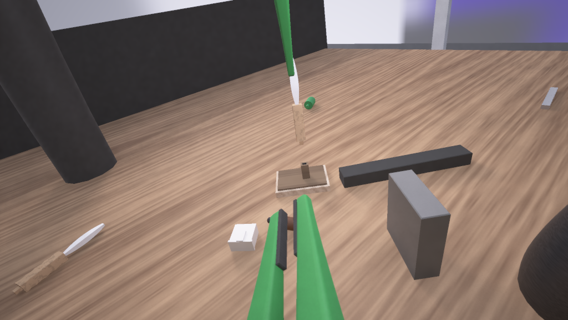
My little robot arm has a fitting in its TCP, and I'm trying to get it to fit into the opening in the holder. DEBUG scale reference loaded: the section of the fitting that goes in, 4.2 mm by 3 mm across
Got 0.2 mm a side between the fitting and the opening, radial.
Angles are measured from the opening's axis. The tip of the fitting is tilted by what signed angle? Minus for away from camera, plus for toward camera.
+9°
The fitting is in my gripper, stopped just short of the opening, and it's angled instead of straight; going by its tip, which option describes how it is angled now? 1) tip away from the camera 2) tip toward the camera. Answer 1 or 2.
2
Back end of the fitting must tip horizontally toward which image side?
Left
